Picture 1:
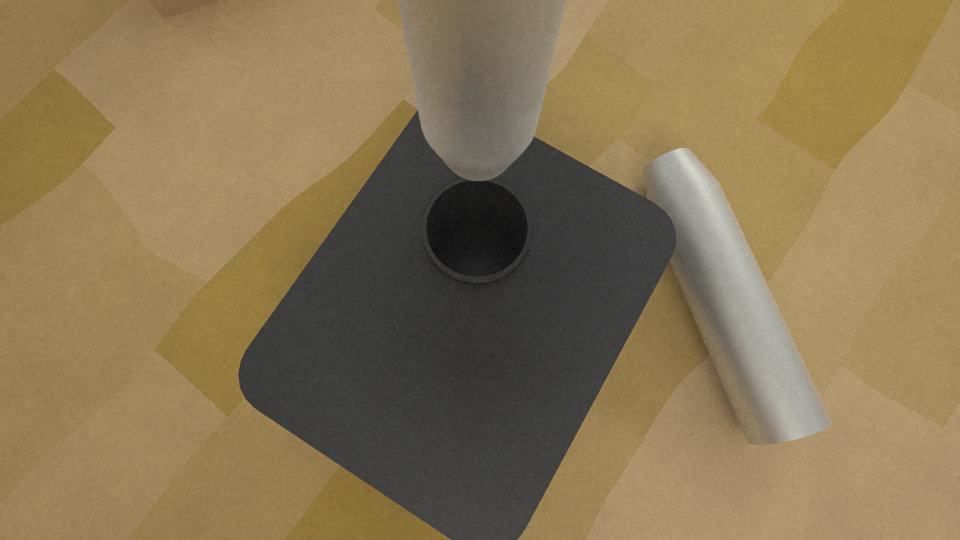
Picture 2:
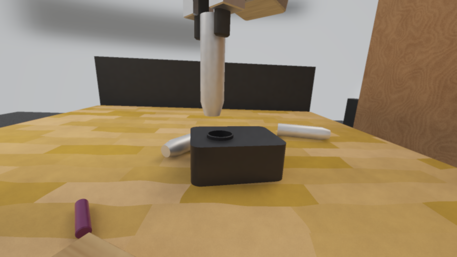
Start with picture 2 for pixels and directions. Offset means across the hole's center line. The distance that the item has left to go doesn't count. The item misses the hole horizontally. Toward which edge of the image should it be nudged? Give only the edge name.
right

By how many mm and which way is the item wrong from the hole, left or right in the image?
9 mm left

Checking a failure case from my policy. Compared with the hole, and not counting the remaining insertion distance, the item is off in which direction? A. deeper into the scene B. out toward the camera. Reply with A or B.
B

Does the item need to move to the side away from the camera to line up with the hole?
Yes

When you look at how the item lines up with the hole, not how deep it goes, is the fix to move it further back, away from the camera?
Yes
